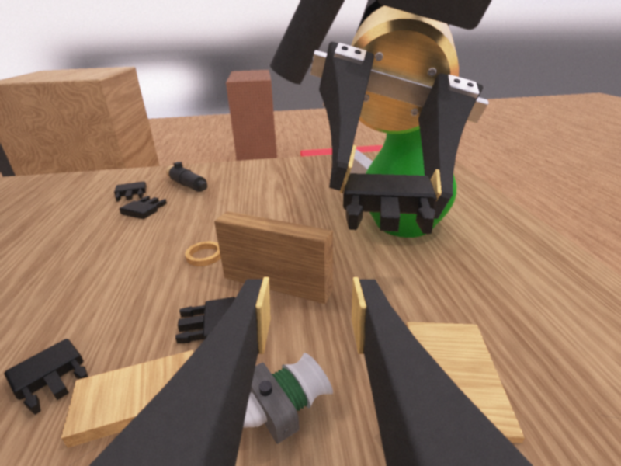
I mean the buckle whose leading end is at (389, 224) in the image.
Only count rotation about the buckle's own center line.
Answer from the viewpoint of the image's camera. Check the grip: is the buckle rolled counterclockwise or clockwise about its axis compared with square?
Counterclockwise
